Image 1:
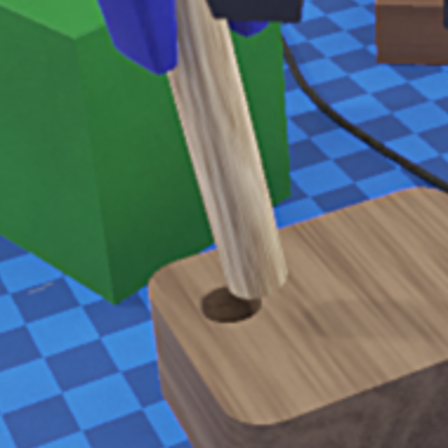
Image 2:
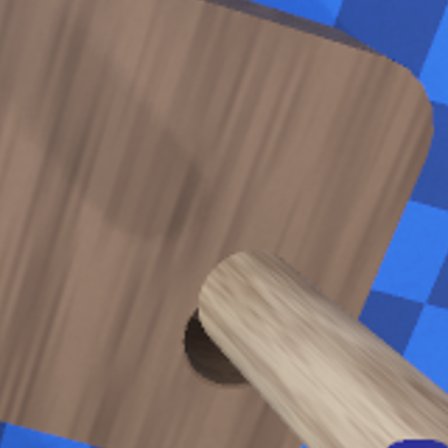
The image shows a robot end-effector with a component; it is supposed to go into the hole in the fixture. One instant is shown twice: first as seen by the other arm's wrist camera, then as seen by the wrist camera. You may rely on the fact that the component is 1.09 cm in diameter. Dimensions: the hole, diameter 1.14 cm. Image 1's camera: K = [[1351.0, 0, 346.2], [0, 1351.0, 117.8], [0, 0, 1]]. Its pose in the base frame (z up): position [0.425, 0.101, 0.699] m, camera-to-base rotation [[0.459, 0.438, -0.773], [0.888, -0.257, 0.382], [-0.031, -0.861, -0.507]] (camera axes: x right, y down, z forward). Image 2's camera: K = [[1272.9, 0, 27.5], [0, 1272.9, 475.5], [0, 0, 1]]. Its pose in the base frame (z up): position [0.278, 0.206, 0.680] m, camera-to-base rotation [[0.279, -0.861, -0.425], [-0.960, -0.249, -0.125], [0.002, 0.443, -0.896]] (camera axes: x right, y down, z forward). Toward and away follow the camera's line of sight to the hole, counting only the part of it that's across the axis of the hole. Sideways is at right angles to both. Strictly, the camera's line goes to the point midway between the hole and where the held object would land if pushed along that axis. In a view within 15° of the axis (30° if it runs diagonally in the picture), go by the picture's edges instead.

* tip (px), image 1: (257, 276)
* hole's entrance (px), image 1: (230, 302)
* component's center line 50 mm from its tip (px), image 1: (196, 48)
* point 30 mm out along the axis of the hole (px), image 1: (218, 166)
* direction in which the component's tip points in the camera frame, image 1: [0.15, 0.79, 0.60]
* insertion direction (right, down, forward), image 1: [0.03, 0.86, 0.51]
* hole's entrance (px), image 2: (234, 340)
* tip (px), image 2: (248, 300)
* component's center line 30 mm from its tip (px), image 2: (365, 413)
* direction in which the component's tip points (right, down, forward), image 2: [-0.17, -0.43, 0.88]
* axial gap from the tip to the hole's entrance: 9.9 mm
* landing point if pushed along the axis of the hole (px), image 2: (234, 272)
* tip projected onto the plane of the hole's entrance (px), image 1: (260, 320)

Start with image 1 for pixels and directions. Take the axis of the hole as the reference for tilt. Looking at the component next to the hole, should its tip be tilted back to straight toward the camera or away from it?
Its tip should be tilted back toward the camera.

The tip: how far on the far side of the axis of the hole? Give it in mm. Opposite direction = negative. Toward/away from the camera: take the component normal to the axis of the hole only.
-6.1

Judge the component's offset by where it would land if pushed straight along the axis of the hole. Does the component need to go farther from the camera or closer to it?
Farther from the camera, by 6.1 mm.

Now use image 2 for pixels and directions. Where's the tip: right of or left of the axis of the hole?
right
